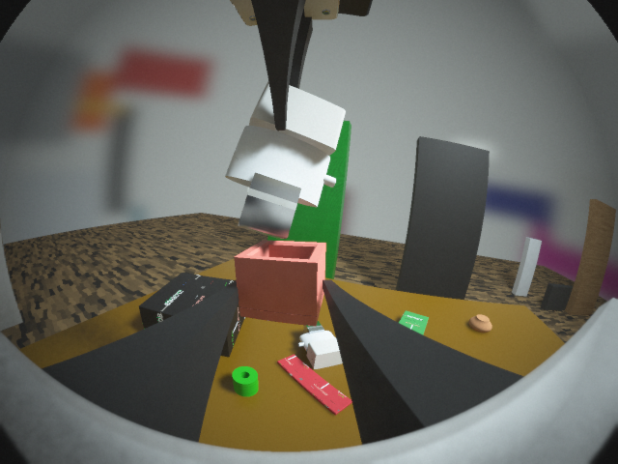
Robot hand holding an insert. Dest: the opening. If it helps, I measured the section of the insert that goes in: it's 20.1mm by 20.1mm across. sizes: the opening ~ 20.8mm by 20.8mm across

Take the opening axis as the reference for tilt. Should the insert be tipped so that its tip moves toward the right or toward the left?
Its tip should move toward the right.
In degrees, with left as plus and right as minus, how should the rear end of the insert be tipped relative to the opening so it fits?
+17°
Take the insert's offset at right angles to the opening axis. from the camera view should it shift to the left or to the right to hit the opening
to the right
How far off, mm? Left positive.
10.0 mm
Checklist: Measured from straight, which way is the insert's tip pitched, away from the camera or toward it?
The tip is pitched 13° toward the camera.
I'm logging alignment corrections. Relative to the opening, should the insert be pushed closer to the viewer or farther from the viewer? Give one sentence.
It should be pushed closer to the viewer.
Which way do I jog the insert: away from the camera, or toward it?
toward
